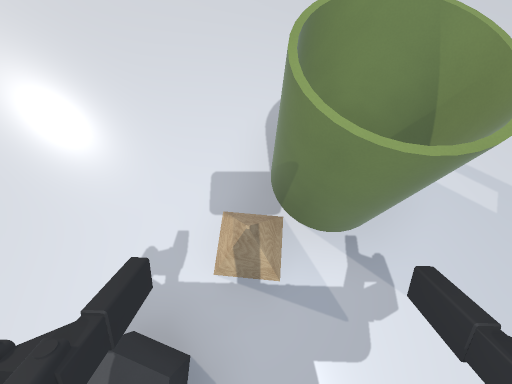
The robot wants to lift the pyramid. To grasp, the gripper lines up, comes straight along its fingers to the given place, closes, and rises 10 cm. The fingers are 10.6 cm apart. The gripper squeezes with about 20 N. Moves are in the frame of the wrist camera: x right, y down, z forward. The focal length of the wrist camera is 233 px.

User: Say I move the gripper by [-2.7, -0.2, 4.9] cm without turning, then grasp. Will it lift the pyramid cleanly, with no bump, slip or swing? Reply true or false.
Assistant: true

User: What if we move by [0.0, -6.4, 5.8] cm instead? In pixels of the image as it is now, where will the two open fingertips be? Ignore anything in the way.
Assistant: [190, 145] and [351, 149]
